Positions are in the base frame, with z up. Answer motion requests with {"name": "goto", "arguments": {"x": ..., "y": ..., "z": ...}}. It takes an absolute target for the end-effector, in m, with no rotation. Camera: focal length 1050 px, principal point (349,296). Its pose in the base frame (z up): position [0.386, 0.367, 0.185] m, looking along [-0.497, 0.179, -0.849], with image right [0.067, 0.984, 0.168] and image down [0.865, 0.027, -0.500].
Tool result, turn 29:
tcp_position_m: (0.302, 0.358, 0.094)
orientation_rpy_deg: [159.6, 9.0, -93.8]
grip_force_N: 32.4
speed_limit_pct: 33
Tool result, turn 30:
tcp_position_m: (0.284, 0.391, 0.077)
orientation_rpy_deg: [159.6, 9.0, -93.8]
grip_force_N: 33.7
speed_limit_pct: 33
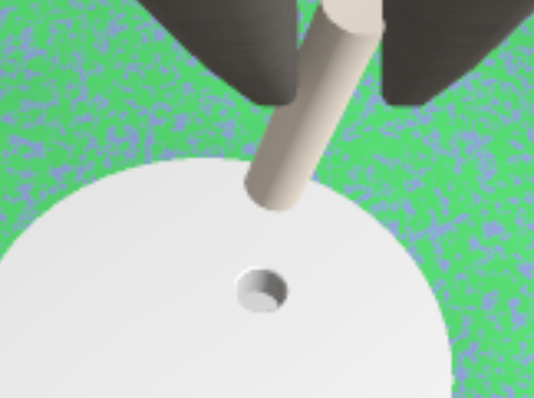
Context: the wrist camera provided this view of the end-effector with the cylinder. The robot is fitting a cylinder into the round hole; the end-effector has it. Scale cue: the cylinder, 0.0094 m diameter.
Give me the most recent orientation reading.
[159.6, 9.0, -93.8]

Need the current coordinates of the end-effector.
(0.284, 0.391, 0.077)

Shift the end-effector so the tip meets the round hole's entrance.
{"name": "goto", "arguments": {"x": 0.282, "y": 0.393, "z": 0.040}}

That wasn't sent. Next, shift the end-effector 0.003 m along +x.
{"name": "goto", "arguments": {"x": 0.287, "y": 0.391, "z": 0.077}}
